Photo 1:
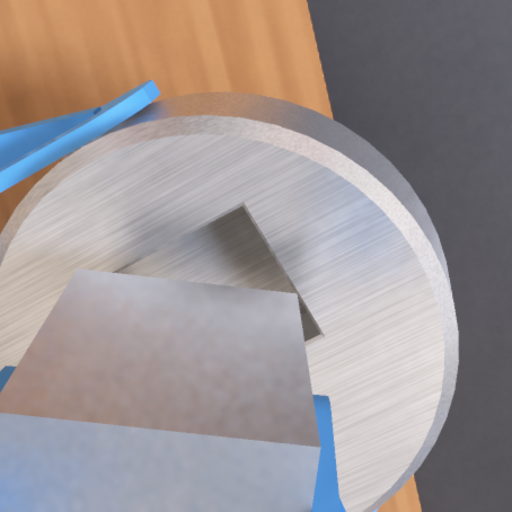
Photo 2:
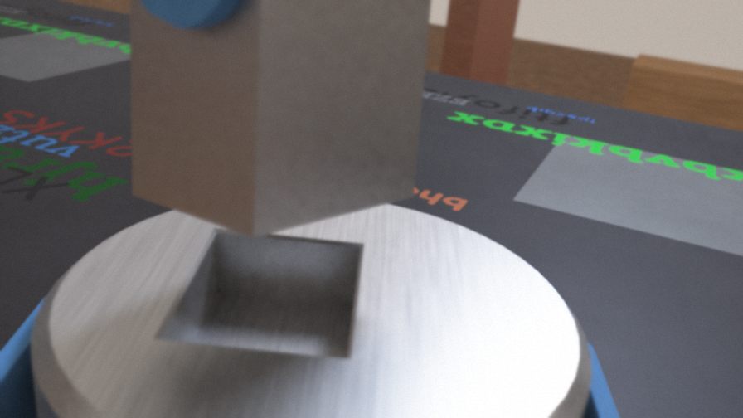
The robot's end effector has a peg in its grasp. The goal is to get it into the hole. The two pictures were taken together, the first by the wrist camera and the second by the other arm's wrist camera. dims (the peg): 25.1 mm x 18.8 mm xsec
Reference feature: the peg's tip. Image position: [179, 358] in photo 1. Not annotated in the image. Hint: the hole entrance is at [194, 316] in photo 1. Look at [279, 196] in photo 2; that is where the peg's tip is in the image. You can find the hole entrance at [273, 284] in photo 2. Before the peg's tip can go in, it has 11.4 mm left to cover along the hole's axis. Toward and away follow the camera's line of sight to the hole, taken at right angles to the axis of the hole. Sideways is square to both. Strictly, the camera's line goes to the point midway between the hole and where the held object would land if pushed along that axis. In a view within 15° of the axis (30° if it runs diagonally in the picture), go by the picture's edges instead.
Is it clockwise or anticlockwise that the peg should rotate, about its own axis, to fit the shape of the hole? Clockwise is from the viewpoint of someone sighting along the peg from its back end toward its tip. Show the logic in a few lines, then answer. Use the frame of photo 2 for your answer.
Across its tip, its midline runs from [188, 214] to [352, 181]
Matched to the hole, that would run from [260, 228] to [294, 172]
So it's rolled about 37° clockwise
=> Anticlockwise
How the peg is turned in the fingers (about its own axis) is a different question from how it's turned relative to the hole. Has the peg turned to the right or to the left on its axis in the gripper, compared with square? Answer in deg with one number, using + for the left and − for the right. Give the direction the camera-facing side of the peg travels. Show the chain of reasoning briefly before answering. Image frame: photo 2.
Across its tip, its midline runs from [188, 214] to [352, 181]
Square in the fingers, that would run from [189, 215] to [350, 181]
So it's rolled about 1° to the left
=> 1
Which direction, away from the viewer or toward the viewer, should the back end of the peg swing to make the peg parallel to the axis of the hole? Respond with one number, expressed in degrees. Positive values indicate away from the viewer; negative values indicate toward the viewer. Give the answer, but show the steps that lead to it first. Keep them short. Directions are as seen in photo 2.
Tip at [279, 196]
10 mm back along its center line: [283, 106]
If it were straight, that would be at [284, 109]
The difference has a component of 4.1 px away from the viewer
At about 2.69 px/mm, that's 4.1 / 2.69 = 1.5 mm
Its back end leans asin(1.5 / 10) = 9° that way, so its tip points toward the viewer
=> -9
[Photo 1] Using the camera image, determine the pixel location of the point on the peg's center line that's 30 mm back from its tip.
[155, 481]
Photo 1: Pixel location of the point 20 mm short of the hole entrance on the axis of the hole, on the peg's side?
[163, 392]
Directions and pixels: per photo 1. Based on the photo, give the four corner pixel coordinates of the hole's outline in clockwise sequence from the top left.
[70, 298], [242, 206], [320, 335], [151, 417]
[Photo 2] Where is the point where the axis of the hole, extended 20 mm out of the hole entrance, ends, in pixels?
[281, 122]
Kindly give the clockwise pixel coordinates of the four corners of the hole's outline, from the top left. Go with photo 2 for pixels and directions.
[216, 229], [360, 244], [347, 356], [158, 336]
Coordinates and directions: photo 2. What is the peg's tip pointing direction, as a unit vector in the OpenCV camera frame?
[-0.07, 0.96, 0.26]
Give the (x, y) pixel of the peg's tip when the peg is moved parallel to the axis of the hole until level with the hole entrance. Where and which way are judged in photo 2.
[275, 284]
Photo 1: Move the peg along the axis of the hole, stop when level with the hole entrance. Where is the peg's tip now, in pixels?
[195, 318]
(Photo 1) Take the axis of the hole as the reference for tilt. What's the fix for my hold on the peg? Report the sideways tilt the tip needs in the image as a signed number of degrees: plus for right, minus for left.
4°
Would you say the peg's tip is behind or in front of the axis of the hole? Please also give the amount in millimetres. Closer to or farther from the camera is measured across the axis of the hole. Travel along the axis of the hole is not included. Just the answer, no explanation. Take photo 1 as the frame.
Behind, 0.2 mm
